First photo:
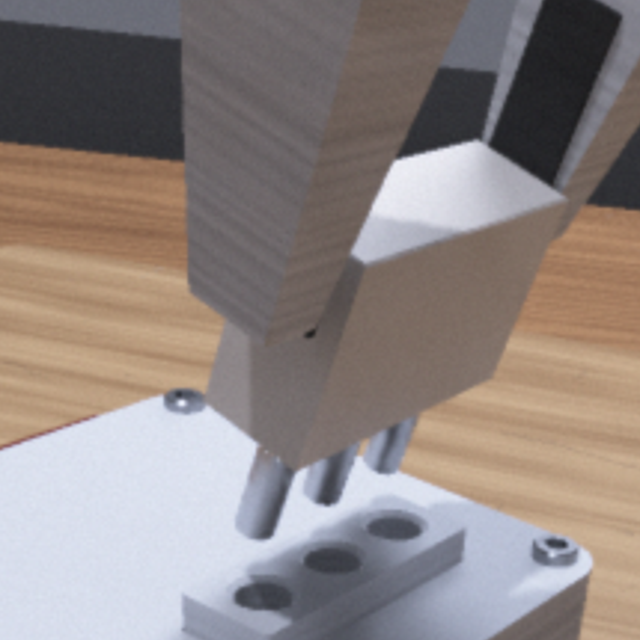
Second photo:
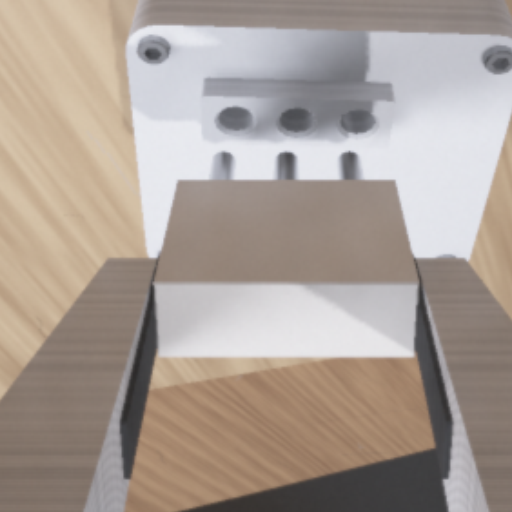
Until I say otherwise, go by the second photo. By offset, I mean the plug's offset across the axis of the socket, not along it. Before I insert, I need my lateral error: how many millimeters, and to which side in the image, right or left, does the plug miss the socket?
2.1 mm, left
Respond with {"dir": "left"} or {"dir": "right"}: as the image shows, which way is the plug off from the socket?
{"dir": "left"}
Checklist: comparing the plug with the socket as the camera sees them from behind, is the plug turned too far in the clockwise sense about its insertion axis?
No
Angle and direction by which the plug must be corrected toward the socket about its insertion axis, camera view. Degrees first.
2° clockwise
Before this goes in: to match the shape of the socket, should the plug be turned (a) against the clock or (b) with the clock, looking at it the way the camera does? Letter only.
b
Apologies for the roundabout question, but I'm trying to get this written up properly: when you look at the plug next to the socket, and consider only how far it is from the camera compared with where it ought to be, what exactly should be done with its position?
Move it closer to the camera
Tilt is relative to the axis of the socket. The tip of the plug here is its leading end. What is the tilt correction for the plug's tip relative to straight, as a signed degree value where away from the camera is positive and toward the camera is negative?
-17°
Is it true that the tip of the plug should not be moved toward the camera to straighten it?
No
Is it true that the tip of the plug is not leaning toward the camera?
Yes
